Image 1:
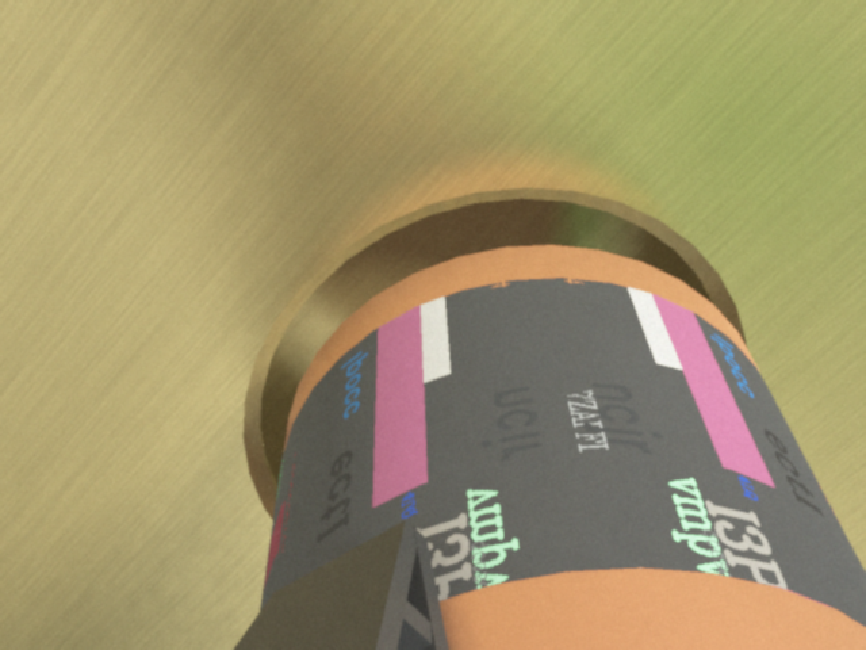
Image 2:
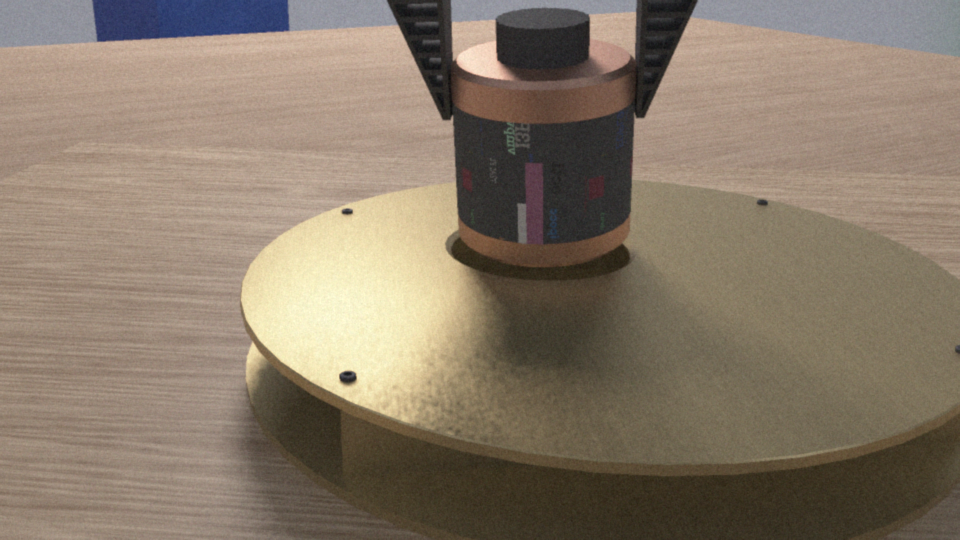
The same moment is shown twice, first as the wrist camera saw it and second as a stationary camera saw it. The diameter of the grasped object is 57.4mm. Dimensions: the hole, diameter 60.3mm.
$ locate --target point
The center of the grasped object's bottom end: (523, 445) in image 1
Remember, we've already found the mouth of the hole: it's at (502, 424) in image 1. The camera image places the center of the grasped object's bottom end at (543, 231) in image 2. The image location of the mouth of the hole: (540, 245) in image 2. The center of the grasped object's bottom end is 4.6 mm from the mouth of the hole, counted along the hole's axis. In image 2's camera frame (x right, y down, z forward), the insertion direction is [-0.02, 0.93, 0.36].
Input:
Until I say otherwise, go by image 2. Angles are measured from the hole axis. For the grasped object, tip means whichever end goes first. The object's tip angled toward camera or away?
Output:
away

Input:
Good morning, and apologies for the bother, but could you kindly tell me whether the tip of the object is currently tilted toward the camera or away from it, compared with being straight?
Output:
Away
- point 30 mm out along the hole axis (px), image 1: (563, 603)
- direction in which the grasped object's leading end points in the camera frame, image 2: [0.03, 0.89, 0.45]
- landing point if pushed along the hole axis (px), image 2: (543, 244)

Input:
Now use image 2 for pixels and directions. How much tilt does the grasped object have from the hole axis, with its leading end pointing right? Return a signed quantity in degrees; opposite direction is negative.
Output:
2.5
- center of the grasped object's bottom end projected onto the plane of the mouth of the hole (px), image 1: (515, 422)
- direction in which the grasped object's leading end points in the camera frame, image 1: [-0.03, -0.54, 0.84]
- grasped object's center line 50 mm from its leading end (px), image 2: (542, 86)

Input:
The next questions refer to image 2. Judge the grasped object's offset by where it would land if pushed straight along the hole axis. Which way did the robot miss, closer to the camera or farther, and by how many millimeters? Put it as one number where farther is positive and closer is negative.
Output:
+1 mm

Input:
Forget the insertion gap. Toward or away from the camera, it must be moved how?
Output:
Toward the camera
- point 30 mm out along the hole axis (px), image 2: (544, 158)
